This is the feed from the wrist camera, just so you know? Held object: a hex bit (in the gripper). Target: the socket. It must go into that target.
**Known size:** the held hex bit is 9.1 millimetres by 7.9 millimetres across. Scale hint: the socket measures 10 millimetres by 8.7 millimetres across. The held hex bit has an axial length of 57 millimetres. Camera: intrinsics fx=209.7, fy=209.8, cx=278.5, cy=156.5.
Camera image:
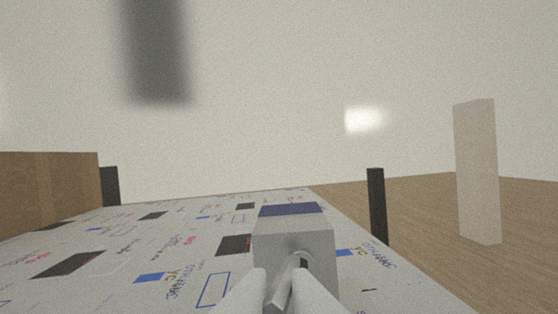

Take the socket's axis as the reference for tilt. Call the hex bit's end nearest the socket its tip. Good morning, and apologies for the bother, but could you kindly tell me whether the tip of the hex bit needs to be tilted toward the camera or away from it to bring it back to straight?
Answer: Toward
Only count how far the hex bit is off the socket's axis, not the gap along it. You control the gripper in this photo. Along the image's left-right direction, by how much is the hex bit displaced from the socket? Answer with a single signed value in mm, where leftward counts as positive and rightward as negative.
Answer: +4.2 mm
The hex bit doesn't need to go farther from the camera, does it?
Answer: Yes, it does.
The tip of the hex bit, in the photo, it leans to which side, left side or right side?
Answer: right
